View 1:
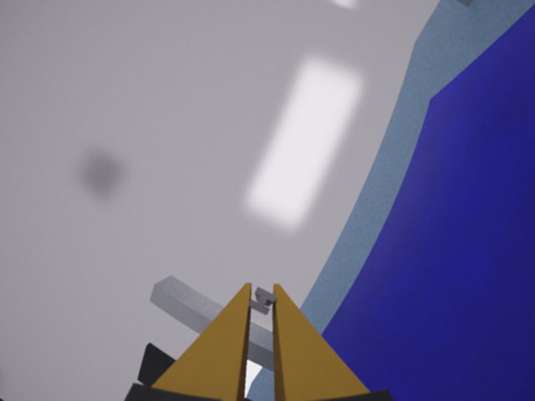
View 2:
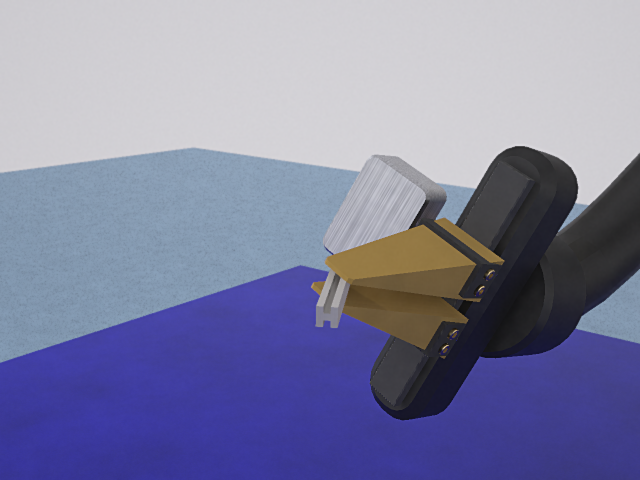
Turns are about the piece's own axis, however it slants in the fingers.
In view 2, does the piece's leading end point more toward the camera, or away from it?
Toward
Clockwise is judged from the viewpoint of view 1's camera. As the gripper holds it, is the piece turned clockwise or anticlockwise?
Clockwise
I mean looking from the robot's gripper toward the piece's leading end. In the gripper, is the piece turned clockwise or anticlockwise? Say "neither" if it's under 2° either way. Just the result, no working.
Clockwise
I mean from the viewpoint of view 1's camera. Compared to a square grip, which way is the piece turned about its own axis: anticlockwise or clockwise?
Clockwise
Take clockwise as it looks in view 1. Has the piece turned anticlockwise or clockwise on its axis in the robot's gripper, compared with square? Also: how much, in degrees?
25.5° clockwise
